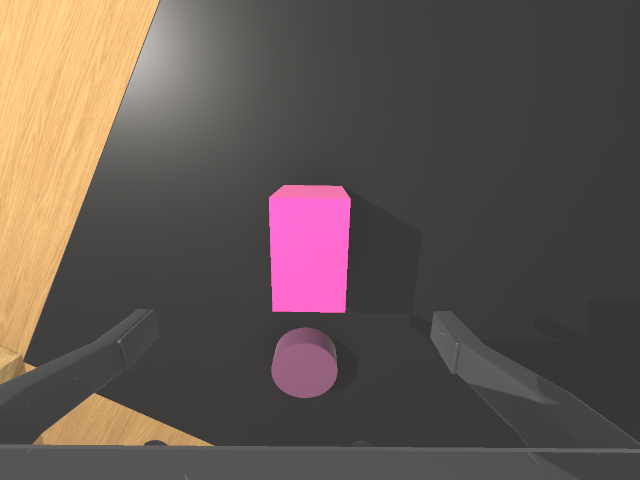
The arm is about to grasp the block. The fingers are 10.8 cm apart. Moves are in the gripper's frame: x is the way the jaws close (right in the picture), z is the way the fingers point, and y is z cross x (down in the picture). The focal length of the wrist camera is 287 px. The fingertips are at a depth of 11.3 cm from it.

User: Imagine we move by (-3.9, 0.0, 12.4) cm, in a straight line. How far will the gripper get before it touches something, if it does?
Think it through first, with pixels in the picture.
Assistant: Path of the gripper's tip: (294, 323) to (259, 236)
Height above the table: 17.1 cm to 4.7 cm
After 9.6 cm, a finger hits the block at (343, 242).
Answer: About 9.6 cm

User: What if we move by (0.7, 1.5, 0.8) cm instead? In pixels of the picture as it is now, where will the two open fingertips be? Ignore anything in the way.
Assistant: (188, 342) and (435, 343)

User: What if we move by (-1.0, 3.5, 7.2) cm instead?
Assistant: (210, 308) and (371, 309)
